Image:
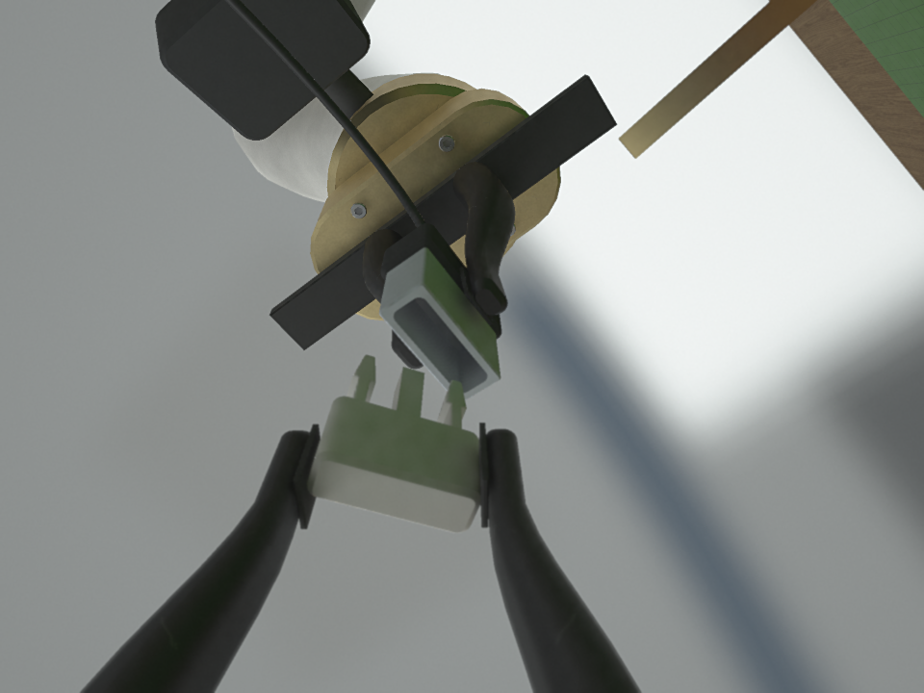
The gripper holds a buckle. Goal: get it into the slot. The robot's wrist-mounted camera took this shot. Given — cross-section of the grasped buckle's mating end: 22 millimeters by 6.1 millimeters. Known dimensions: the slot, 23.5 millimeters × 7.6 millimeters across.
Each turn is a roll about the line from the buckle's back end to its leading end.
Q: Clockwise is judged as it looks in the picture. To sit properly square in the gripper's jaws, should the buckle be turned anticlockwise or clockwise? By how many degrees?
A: anticlockwise, 19°
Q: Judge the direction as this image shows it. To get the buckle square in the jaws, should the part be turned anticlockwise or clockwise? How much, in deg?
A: anticlockwise, 19°
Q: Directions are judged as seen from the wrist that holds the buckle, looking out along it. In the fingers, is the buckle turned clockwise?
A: yes
